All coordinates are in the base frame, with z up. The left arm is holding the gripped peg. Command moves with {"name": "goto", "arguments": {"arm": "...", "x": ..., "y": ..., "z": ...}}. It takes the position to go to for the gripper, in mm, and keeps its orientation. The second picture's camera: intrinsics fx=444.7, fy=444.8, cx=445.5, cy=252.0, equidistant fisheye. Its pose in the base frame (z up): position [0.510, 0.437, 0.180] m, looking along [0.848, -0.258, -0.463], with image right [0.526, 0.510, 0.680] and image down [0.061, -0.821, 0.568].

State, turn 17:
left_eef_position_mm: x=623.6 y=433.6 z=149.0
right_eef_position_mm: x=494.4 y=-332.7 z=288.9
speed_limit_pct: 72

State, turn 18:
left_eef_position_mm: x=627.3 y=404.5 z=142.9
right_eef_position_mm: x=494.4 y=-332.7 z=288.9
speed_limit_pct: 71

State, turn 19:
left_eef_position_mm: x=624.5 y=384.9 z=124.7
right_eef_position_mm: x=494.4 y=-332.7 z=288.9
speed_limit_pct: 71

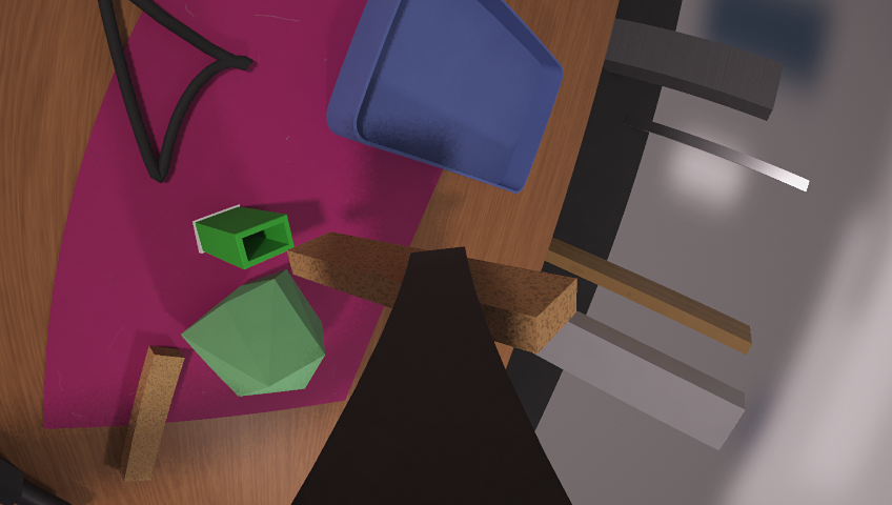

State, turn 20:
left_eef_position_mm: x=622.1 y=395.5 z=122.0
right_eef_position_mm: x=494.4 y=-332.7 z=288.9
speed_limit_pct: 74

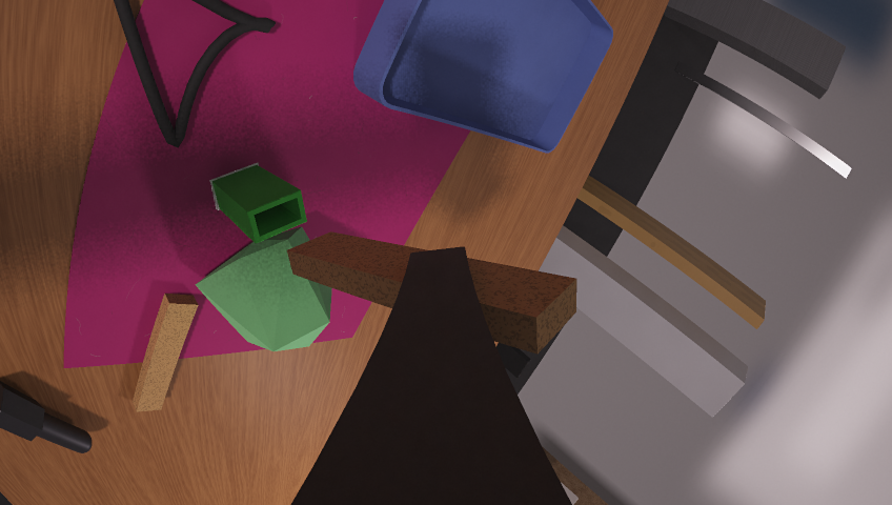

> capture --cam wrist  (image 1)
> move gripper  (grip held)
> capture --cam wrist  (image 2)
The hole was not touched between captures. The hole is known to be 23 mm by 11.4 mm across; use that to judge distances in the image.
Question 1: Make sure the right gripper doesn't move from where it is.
{"name": "goto", "arguments": {"arm": "right", "x": 494.4, "y": -332.7, "z": 288.9}}

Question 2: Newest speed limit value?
74%
